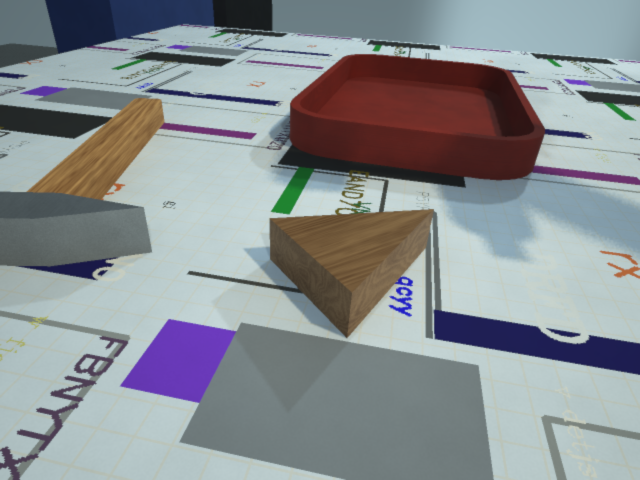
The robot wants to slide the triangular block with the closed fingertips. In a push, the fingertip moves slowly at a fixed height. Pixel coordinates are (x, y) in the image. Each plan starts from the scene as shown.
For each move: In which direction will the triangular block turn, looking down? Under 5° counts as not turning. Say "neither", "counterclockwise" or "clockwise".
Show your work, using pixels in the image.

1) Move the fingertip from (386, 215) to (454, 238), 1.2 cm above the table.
Center of mass: (351, 256)
Looking along the push, its line passes 4.7 cm left of the center of mass.
Pushing on the left turns it clockwise.
Answer: clockwise

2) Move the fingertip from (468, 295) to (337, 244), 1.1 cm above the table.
Center of mass: (351, 256)
Looking along the push, its line passes 0.6 cm right of the center of mass.
Pushing on the right turns it counterclockwise.
Answer: counterclockwise

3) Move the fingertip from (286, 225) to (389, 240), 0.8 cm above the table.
Center of mass: (351, 256)
Looking along the push, its line passes 2.6 cm left of the center of mass.
Pushing on the left turns it clockwise.
Answer: clockwise

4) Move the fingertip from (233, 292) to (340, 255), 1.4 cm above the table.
Center of mass: (351, 256)
The line of the push goes through the center of mass.
That leaves almost no lever to turn it.
Answer: neither

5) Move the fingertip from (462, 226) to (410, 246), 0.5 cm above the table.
Center of mass: (351, 256)
The line of the push goes through the center of mass.
That leaves almost no lever to turn it.
Answer: neither

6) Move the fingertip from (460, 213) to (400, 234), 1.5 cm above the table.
Center of mass: (351, 256)
The line of the push goes through the center of mass.
That leaves almost no lever to turn it.
Answer: neither
